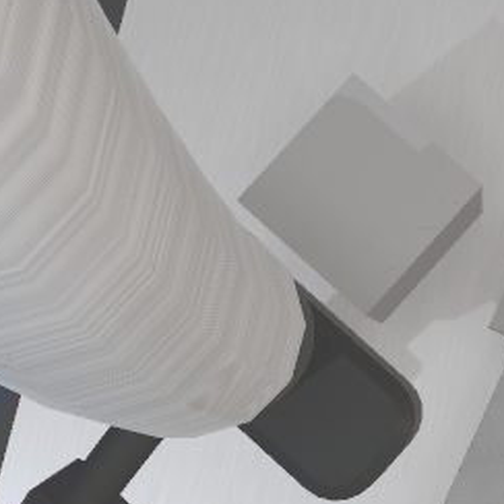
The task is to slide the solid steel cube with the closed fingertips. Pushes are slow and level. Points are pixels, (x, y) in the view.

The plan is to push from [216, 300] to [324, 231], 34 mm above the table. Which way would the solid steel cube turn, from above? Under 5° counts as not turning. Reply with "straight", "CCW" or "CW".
straight

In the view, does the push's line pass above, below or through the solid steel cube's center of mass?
Through it

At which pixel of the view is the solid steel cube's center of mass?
[368, 206]

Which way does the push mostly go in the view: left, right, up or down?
right
